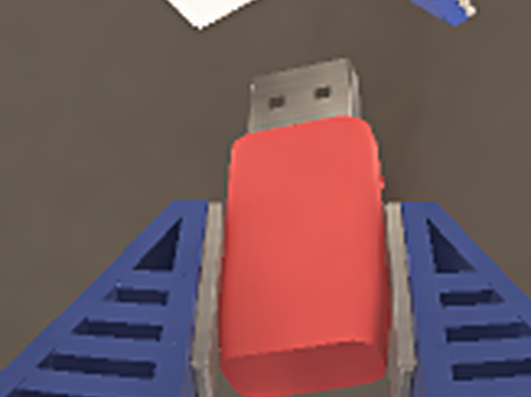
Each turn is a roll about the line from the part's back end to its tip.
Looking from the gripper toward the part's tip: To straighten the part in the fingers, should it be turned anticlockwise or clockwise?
clockwise

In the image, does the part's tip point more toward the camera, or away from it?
away

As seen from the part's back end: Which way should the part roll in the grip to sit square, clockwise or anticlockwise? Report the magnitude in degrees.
16.2° clockwise

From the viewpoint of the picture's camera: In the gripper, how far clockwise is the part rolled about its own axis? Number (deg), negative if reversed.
-16.2

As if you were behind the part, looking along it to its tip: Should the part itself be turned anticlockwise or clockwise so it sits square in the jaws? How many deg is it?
16.2° clockwise
